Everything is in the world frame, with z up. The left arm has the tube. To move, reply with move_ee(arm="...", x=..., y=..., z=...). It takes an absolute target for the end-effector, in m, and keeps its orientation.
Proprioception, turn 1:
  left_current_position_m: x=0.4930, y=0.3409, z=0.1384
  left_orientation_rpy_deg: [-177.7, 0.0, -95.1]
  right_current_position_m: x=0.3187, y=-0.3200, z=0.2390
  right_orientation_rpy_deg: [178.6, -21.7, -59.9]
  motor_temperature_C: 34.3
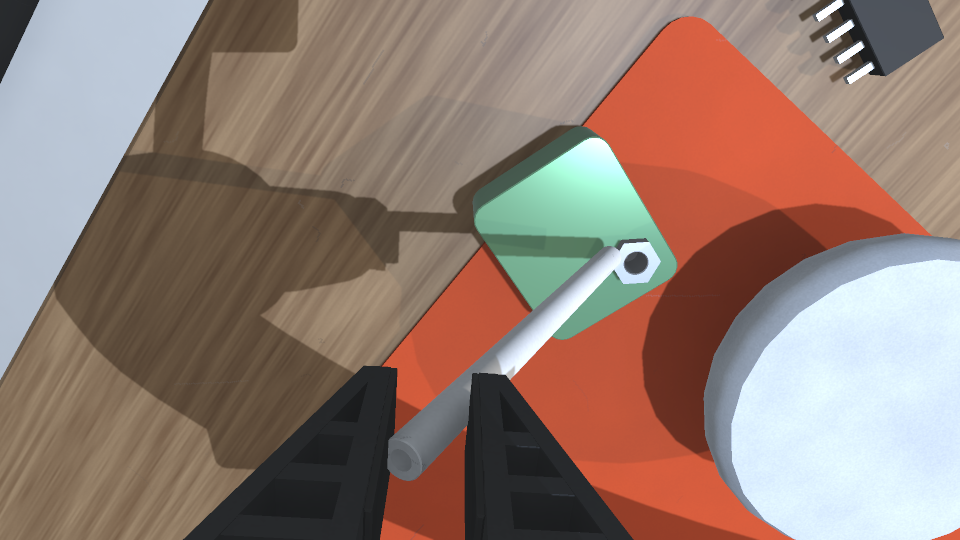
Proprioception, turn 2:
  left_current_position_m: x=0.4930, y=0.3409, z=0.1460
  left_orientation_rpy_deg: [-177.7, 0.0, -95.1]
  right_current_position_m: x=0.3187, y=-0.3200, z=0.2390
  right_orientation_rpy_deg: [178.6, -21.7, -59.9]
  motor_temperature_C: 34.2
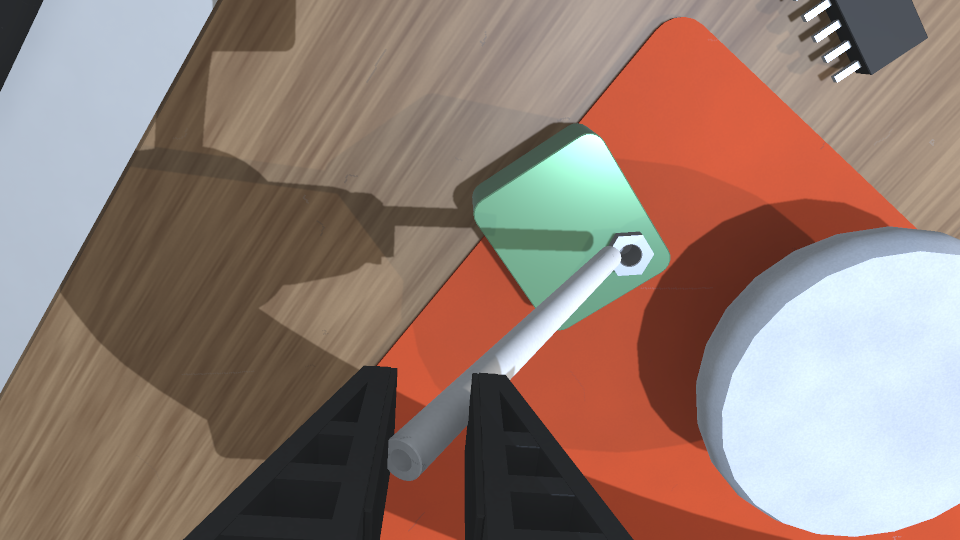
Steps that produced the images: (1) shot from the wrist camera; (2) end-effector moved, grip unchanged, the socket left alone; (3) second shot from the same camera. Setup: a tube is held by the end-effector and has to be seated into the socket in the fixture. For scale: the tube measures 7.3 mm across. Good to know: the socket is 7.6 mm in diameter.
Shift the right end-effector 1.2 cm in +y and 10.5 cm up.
move_ee(arm="right", x=0.3187, y=-0.3080, z=0.3440)
